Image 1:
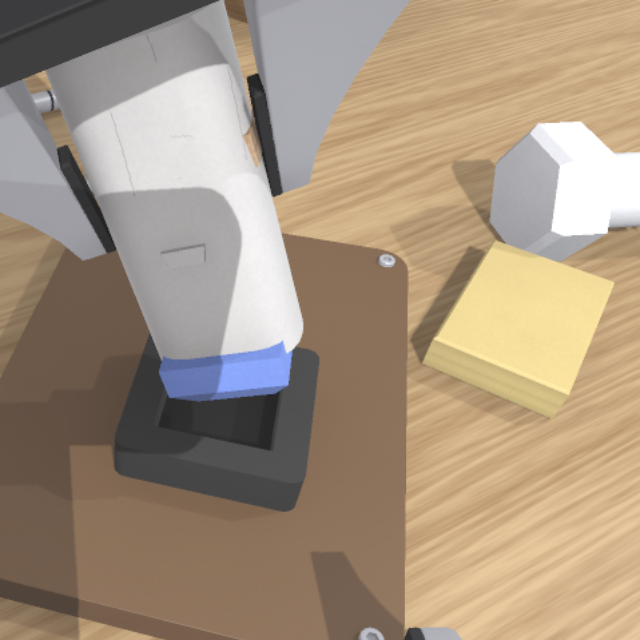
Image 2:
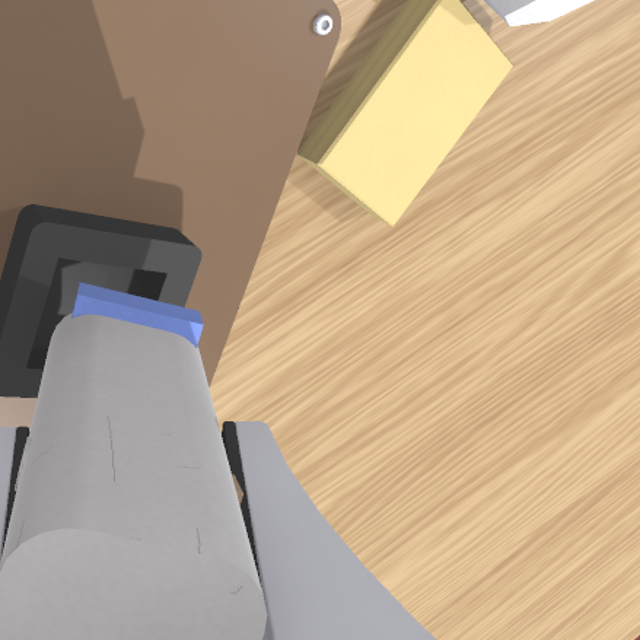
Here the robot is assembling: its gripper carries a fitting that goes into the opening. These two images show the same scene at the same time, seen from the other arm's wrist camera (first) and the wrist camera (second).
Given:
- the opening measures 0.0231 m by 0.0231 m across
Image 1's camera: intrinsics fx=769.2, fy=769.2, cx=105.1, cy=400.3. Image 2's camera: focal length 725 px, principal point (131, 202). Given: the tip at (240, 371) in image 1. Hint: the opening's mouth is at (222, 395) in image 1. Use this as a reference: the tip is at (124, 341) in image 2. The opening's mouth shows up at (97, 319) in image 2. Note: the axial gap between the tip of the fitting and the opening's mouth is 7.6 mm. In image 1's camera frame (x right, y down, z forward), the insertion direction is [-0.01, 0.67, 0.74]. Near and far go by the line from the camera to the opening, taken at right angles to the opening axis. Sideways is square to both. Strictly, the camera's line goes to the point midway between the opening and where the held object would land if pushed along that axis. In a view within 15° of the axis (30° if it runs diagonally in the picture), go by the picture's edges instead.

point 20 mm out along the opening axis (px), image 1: (235, 320)
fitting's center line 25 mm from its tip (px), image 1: (205, 263)
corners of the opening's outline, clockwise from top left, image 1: (176, 345), (286, 366), (273, 451), (152, 425)
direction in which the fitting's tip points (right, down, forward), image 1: [0.35, 0.72, 0.60]
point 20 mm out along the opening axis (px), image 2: (136, 377)
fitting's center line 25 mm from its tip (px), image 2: (125, 408)
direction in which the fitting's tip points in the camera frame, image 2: [-0.02, -0.22, 0.98]
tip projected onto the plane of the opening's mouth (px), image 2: (110, 321)
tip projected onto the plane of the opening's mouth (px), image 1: (235, 398)
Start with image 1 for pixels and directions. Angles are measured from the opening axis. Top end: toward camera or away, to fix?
toward
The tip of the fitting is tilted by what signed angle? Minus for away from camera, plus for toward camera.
+3°
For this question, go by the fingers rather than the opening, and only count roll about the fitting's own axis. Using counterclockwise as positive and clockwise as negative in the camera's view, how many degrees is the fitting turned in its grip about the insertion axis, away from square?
-16°
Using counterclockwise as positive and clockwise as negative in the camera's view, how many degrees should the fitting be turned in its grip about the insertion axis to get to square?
+16°
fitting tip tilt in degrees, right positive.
22
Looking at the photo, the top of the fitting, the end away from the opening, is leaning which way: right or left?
left
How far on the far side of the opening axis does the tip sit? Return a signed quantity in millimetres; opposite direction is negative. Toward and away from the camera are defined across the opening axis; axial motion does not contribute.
-0.2
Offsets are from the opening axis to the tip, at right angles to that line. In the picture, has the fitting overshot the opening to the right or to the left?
It has overshot to the right.
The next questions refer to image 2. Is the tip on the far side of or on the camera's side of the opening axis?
far side
